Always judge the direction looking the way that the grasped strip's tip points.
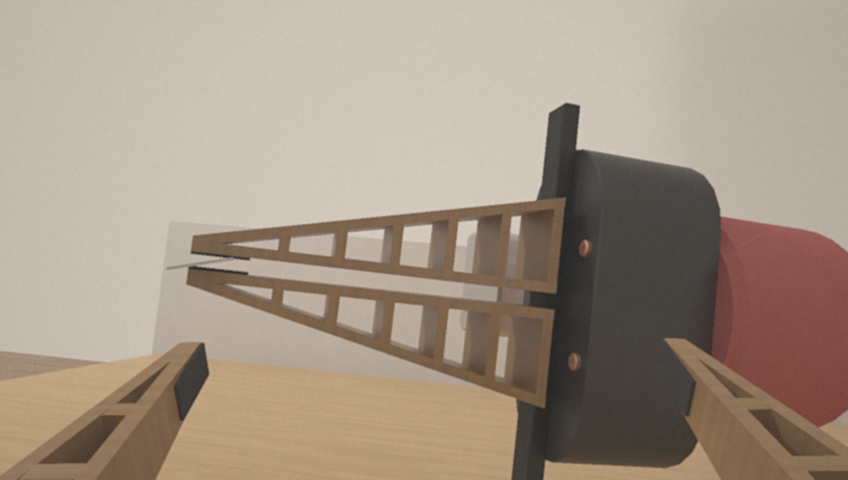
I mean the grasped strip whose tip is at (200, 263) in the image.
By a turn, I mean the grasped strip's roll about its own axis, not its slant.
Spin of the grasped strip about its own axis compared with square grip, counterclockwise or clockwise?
Clockwise
